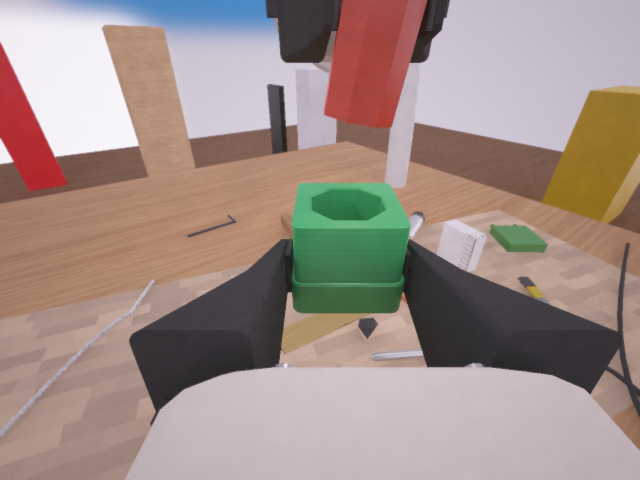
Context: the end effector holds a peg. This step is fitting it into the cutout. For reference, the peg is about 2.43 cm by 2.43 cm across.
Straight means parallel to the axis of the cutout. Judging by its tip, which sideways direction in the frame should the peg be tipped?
Right
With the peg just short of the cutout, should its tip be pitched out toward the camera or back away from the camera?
Back away from the camera
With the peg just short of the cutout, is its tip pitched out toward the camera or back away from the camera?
Out toward the camera
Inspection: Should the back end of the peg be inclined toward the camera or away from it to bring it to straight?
The back end should be inclined 2° toward the camera.
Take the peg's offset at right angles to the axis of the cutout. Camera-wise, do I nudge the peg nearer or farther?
nearer
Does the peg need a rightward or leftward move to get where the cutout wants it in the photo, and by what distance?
Leftward, 2 mm
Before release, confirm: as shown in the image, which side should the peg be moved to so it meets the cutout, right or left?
Left
